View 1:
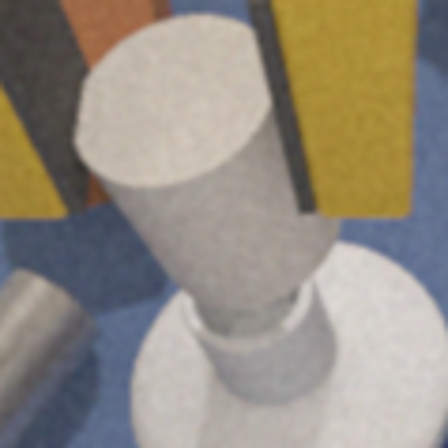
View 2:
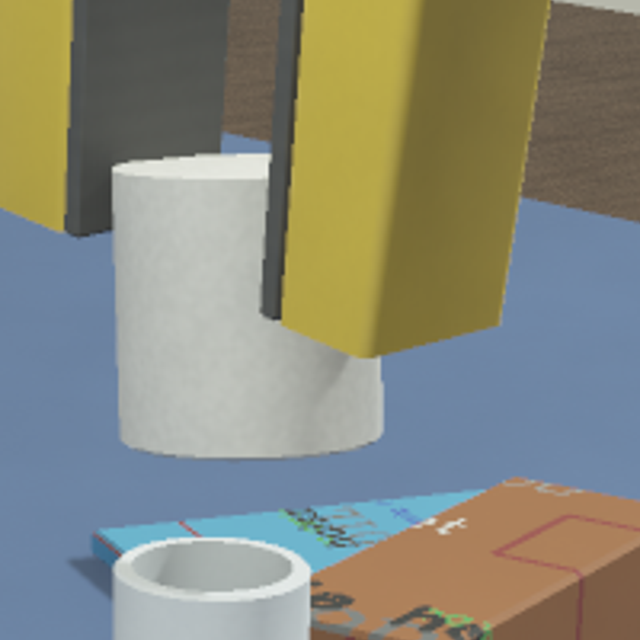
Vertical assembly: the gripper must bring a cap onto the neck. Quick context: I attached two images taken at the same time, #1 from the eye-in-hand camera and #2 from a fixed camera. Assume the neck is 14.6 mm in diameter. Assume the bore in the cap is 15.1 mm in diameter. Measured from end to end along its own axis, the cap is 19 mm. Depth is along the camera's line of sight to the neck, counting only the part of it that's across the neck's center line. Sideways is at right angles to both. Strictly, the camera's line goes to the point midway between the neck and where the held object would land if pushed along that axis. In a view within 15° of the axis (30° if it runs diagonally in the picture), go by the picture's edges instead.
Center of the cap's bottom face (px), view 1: [252, 230]
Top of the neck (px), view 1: [246, 291]
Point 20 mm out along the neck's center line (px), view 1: [188, 177]
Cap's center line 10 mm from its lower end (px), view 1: [214, 166]
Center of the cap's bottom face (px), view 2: [251, 438]
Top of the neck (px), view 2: [212, 565]
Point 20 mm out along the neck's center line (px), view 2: [217, 299]
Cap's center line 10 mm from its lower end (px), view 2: [248, 299]
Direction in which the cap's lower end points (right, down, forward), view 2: [0.01, 0.97, 0.25]
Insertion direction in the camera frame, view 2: [-0.03, 0.94, 0.35]
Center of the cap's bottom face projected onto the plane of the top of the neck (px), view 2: [248, 576]
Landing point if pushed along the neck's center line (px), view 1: [278, 287]

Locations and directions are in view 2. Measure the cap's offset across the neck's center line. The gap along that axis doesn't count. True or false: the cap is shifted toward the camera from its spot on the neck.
True

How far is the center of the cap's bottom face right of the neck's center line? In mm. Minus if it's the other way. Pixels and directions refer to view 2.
+3

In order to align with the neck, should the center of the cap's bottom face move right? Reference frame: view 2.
No

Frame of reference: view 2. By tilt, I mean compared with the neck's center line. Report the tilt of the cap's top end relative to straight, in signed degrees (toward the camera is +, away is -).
-6°

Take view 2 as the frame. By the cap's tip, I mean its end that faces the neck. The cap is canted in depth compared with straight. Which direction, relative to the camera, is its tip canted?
Toward the camera

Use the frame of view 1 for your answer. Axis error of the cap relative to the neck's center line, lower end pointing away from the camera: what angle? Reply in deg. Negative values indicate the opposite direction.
-4

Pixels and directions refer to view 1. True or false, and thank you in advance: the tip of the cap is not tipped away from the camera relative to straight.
True
